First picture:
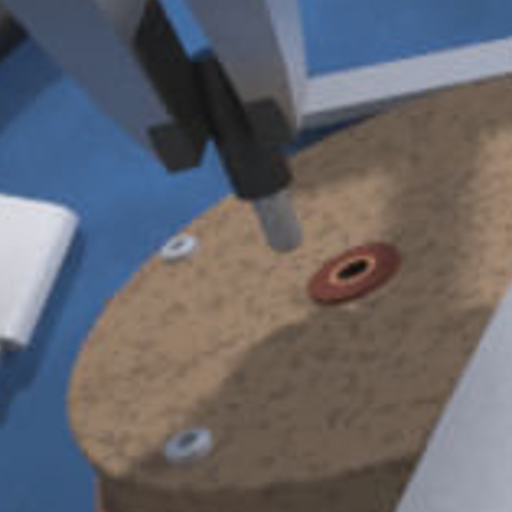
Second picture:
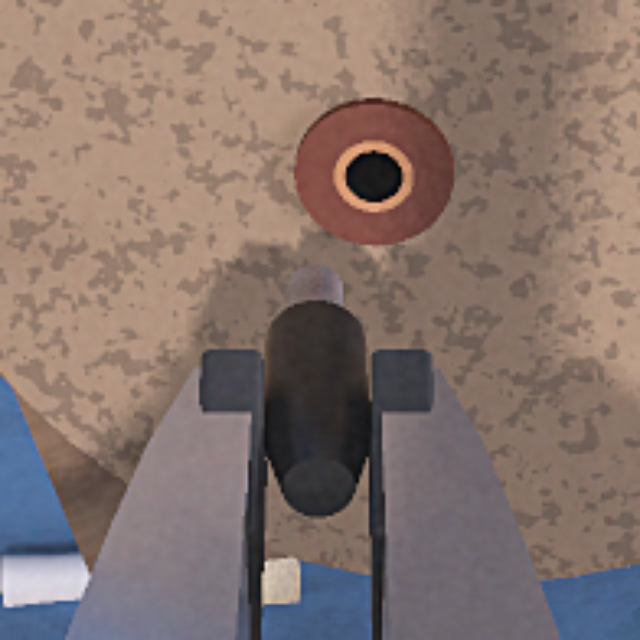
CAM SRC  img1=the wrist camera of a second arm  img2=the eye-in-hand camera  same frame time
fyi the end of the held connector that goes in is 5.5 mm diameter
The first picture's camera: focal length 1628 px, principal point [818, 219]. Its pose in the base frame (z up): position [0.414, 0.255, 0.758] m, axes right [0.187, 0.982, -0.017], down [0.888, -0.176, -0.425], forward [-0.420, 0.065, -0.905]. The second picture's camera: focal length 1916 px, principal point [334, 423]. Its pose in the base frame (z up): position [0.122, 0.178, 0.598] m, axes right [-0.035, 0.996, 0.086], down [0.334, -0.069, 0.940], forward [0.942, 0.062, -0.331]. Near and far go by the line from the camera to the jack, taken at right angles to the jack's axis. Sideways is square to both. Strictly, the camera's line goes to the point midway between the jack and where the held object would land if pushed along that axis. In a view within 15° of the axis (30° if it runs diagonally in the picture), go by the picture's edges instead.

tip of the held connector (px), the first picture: [289, 246]
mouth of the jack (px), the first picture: [352, 270]
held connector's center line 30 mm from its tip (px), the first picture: [219, 75]
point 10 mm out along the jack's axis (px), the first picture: [327, 220]
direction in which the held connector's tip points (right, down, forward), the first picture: [0.19, 0.86, 0.48]
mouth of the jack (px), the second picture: [373, 176]
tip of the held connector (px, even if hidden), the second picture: [314, 285]
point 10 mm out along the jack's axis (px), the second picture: [368, 227]
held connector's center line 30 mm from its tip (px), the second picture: [318, 461]
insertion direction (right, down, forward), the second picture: [0.07, -0.58, 0.81]
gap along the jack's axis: 10.6 mm
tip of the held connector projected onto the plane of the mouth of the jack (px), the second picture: [322, 230]
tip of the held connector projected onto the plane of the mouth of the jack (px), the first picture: [317, 300]
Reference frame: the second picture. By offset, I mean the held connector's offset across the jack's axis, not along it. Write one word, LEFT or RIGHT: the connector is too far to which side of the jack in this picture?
LEFT
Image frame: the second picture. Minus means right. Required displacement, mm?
-4.5 mm
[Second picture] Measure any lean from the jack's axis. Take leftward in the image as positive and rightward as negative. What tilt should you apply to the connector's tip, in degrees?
-4.7°
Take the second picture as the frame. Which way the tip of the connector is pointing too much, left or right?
It points too much to the left.
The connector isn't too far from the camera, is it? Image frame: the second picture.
Yes, it is.
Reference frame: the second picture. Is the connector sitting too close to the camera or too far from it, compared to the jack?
Too far
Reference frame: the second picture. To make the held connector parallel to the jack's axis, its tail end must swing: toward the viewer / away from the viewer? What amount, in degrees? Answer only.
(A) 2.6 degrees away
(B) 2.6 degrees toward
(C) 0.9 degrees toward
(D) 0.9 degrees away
A
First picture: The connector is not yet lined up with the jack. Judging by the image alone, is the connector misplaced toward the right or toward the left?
Toward the left
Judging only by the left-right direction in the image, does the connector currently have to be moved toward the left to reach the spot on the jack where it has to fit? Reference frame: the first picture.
No
